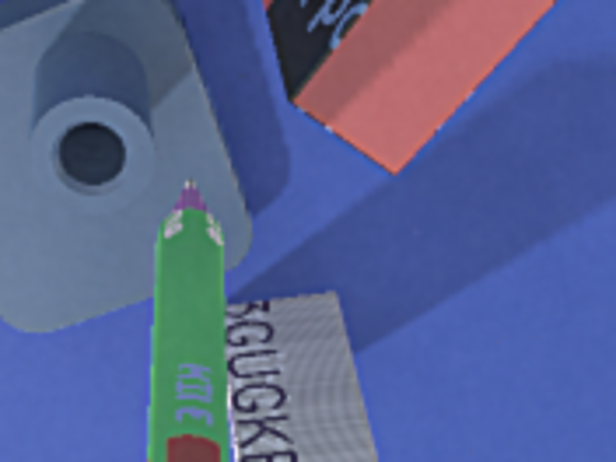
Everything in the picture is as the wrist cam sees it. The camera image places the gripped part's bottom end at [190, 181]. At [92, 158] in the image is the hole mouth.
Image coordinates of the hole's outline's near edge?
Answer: [88, 126]

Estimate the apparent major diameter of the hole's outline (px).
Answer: 68 px

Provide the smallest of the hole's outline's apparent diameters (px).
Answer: 63 px

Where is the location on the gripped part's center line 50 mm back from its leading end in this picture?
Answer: [189, 364]

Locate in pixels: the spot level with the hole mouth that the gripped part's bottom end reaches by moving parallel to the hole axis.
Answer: [187, 152]

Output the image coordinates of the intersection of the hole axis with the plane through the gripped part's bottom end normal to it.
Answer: [93, 187]

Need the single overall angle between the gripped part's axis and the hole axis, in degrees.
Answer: 4 deg
